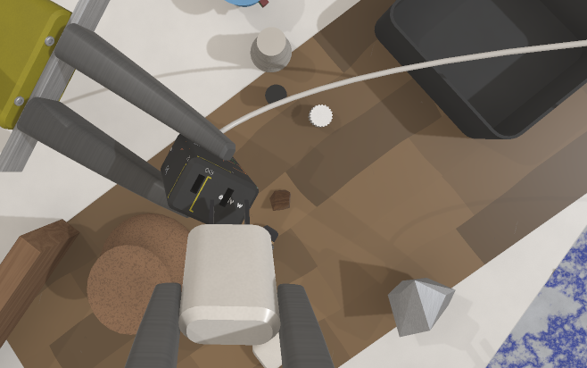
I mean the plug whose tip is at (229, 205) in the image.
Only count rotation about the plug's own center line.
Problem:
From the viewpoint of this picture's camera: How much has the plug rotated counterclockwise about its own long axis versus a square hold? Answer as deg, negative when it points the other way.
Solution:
-1
